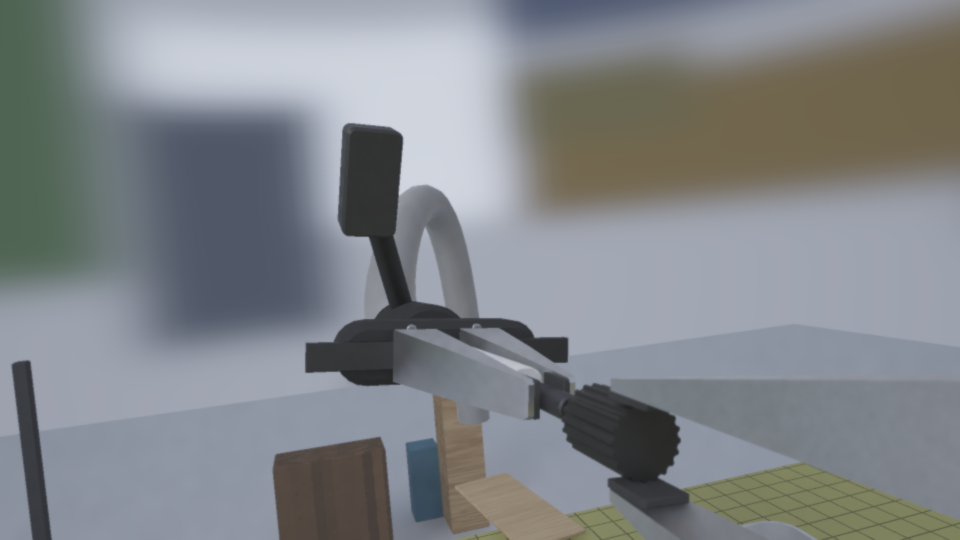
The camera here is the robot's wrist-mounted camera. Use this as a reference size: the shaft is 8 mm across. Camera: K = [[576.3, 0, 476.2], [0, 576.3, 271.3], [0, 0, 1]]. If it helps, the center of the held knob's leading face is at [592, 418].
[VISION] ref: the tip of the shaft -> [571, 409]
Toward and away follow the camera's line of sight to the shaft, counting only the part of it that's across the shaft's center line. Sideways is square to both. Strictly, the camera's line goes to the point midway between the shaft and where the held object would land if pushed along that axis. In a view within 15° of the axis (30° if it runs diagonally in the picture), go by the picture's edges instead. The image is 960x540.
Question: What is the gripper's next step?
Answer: It's lined up and straight, so slide it straight on.
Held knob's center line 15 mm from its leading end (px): [624, 432]
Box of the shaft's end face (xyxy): [561, 397, 581, 420]
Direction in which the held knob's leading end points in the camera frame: [-0.33, 0.01, 0.94]
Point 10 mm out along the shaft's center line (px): [589, 417]
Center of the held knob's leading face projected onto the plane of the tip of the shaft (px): [571, 409]
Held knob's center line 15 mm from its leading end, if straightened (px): [624, 432]
